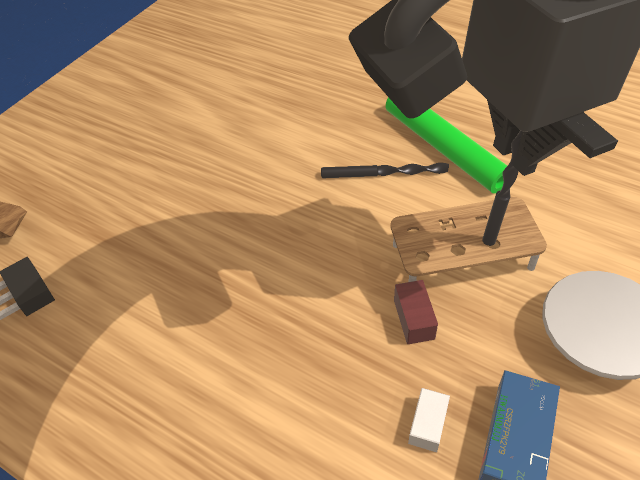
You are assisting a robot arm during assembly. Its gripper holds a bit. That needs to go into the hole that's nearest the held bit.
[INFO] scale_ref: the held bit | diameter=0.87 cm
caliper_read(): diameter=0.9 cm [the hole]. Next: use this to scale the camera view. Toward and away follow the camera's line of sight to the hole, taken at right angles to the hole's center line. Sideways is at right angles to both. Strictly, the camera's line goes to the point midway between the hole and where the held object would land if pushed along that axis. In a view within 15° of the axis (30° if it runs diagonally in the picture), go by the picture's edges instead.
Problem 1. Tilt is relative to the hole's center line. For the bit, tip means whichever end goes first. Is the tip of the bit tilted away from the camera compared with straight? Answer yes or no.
no
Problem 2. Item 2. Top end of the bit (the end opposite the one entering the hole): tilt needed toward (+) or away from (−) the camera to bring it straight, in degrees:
2°
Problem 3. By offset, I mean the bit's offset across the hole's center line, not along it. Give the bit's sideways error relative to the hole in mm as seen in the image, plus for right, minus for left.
-3.2 mm
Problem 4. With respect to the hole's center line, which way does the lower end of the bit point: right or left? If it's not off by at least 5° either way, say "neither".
neither
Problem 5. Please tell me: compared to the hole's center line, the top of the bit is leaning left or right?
right
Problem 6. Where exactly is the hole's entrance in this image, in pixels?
x=493, y=243
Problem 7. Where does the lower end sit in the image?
x=488, y=241
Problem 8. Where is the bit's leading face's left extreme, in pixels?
x=483, y=240
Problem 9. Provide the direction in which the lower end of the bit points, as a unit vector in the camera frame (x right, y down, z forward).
[0.01, 0.64, 0.77]
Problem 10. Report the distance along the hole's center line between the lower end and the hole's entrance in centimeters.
0.03 cm
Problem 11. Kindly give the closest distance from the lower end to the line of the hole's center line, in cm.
0.32
